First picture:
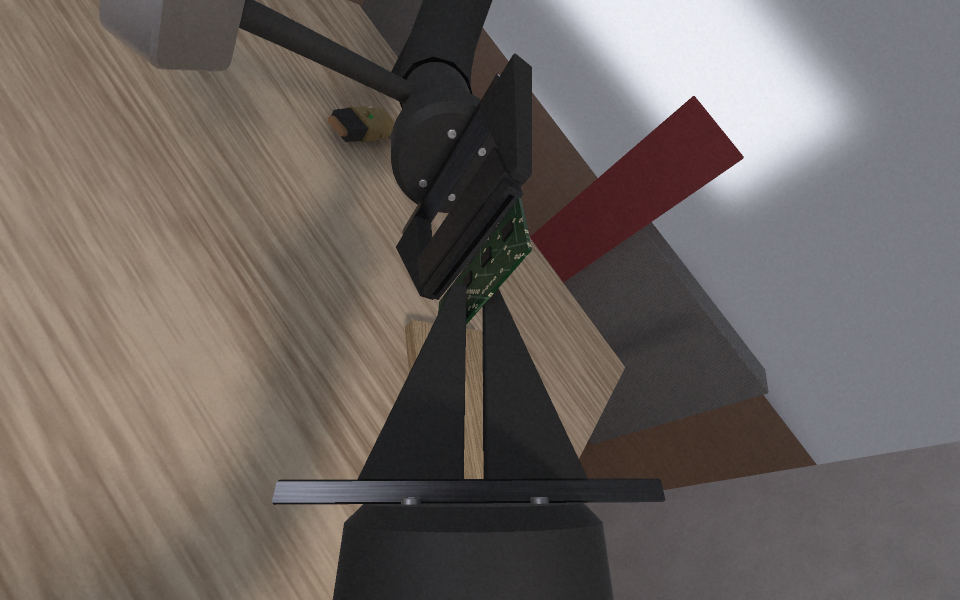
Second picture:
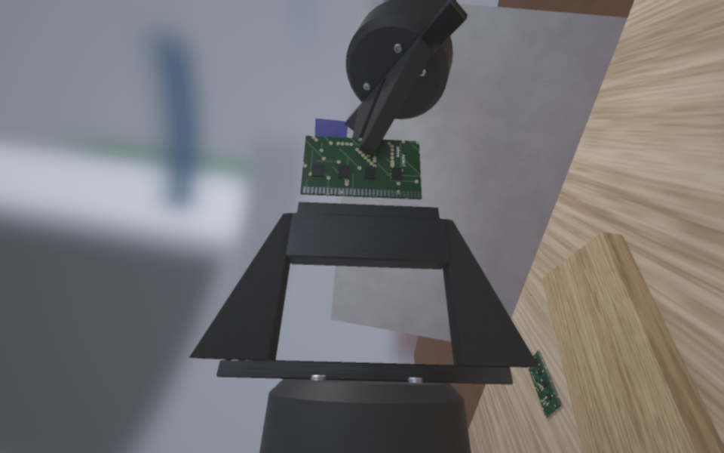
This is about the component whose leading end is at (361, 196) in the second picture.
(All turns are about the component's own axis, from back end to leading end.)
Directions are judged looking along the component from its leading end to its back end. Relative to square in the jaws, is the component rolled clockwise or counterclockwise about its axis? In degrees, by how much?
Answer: Counterclockwise, 29°

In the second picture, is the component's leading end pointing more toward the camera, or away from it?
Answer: Toward
